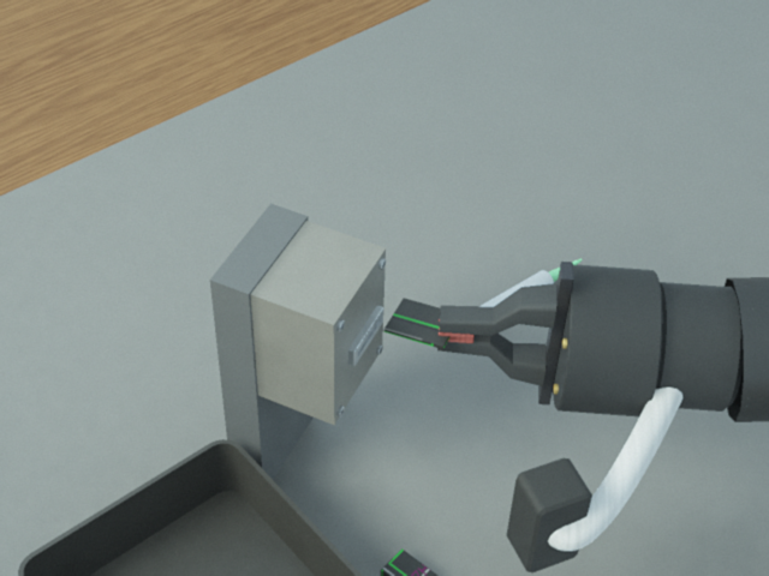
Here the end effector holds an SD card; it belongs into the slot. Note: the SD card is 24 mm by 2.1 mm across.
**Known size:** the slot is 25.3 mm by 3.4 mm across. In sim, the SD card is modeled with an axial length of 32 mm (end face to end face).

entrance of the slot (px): (369, 336)
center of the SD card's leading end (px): (393, 314)
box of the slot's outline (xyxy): [358, 317, 380, 356]
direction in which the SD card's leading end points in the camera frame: [-0.91, -0.26, 0.33]
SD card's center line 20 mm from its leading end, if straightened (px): (430, 327)
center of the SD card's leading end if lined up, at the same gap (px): (375, 338)
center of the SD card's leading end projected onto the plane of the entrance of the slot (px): (388, 312)
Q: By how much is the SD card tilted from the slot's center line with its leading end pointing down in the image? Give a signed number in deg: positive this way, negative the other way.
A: 3
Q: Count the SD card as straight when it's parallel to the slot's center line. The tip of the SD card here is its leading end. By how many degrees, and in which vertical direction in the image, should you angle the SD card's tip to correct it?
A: 3° up
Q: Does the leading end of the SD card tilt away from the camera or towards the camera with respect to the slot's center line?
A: away
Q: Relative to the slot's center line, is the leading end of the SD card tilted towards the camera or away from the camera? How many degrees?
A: away, 4 degrees
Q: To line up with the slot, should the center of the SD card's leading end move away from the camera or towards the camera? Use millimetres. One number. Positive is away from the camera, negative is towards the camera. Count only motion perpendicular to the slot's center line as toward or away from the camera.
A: -16.6
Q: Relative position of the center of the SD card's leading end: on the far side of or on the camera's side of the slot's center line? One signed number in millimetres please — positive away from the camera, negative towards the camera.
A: 16.6
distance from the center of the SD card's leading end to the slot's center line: 22.0 mm
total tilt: 5 degrees
